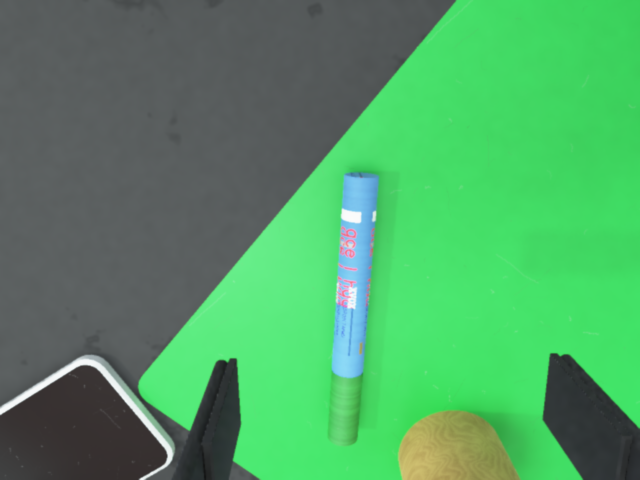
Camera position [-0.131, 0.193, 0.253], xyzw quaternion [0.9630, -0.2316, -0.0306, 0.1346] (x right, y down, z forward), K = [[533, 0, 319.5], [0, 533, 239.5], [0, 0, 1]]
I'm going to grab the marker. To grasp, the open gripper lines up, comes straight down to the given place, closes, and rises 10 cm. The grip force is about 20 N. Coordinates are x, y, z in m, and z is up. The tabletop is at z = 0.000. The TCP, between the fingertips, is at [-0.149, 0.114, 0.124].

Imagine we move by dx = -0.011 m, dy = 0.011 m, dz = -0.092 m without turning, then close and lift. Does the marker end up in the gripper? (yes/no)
no

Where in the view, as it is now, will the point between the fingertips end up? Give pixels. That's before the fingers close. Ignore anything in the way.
[330, 265]

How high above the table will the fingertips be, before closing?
0.032 m

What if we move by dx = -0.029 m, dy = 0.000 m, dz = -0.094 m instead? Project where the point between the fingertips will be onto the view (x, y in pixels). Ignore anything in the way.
[305, 301]

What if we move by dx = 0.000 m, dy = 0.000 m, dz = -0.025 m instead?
[381, 346]

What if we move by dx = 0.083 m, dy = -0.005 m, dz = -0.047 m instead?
[601, 227]
